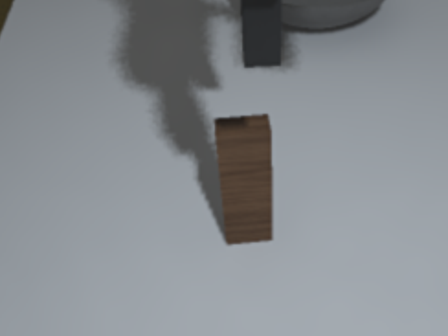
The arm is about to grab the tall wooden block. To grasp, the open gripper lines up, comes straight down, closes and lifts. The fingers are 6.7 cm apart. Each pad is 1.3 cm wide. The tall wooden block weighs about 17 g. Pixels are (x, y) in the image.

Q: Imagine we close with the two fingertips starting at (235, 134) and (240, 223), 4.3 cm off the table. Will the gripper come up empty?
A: No
